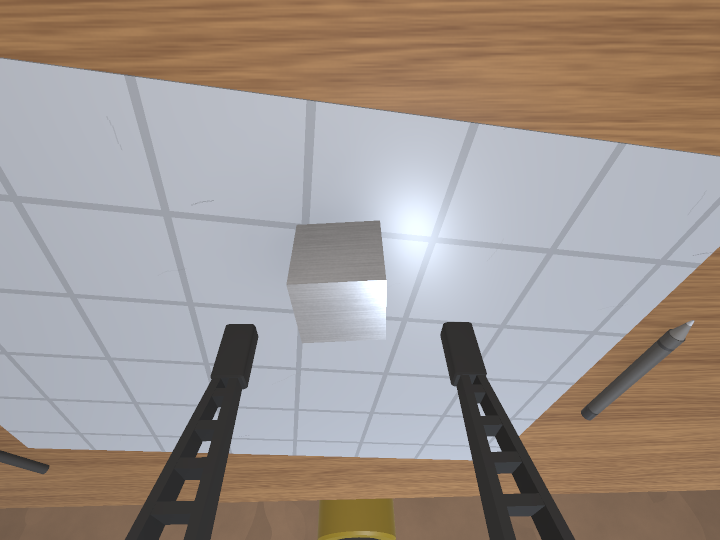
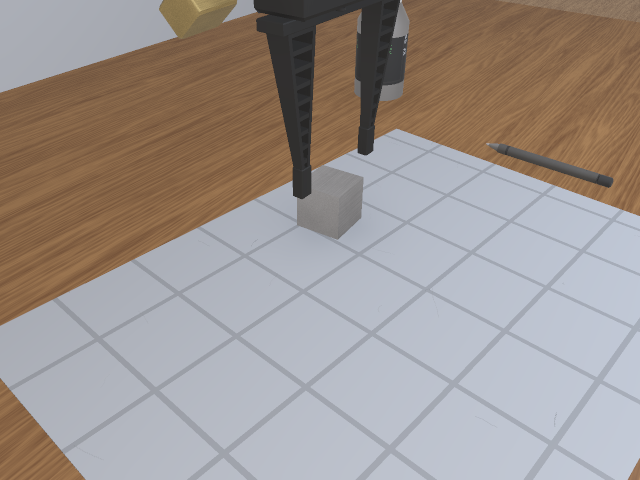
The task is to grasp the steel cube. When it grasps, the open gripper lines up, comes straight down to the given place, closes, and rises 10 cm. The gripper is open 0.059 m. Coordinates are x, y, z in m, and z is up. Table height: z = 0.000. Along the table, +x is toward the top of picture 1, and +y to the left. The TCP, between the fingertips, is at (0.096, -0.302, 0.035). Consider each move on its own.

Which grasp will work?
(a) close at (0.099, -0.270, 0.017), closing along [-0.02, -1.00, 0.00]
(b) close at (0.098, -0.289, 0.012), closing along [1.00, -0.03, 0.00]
(b)

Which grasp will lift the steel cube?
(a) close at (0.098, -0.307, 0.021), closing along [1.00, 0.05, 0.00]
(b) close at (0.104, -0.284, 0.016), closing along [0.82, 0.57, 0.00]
(a)

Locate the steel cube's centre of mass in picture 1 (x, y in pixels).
(341, 281)

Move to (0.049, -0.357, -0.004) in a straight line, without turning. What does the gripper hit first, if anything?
The steel cube

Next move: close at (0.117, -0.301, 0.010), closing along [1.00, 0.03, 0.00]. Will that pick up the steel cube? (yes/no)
no

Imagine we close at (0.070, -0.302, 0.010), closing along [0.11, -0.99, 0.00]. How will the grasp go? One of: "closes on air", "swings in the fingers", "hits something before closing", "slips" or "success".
closes on air
